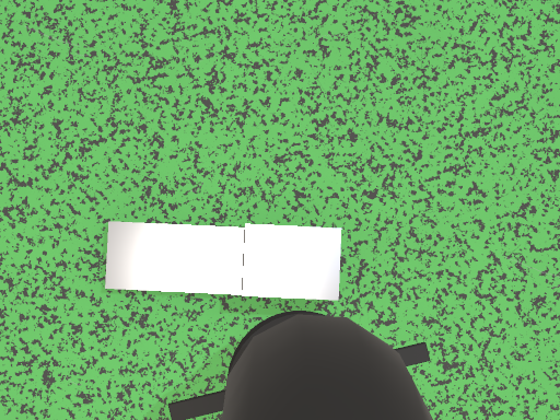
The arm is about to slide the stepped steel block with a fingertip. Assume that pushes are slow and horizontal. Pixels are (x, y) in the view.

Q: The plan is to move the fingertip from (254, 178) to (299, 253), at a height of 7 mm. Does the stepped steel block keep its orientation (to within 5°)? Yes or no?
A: No
